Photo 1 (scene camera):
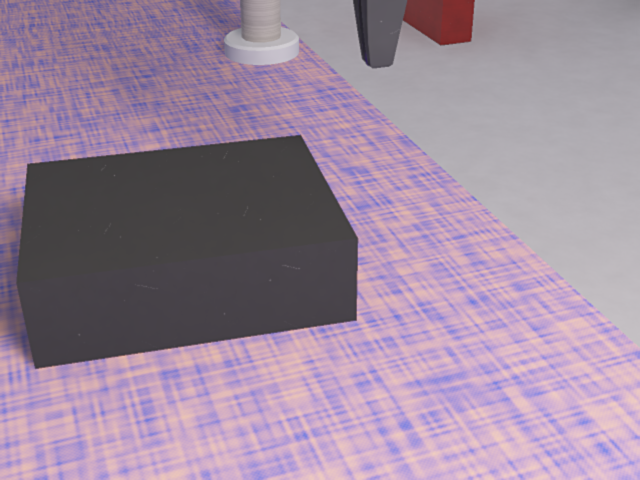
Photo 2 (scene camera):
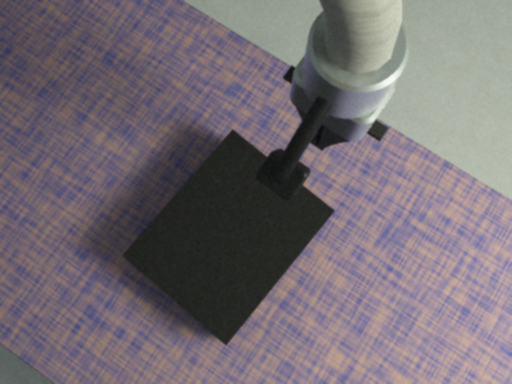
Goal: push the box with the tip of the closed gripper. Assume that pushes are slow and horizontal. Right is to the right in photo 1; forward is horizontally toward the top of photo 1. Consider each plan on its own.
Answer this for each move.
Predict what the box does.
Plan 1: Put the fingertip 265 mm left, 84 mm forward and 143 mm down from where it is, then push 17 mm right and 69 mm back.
It slides, and turns counterclockwise by about 15° (seen from above).
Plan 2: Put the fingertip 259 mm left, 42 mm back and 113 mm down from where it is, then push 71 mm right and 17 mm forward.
It slides along with almost no turn.
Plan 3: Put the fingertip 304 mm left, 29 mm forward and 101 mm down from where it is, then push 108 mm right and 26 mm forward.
It slides, and turns clockwise by about 20° (seen from above).
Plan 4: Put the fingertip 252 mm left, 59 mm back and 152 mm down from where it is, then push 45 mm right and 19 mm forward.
It slides along with almost no turn.
